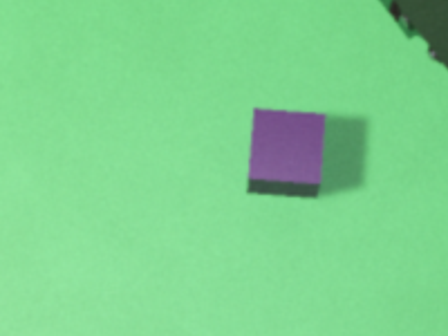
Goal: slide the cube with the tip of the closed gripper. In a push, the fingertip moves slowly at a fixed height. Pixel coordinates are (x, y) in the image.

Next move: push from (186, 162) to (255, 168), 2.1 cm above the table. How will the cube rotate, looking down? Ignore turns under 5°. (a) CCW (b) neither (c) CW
a

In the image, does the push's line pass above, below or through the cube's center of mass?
Below it

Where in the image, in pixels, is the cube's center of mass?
(285, 154)

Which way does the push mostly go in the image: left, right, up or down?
right
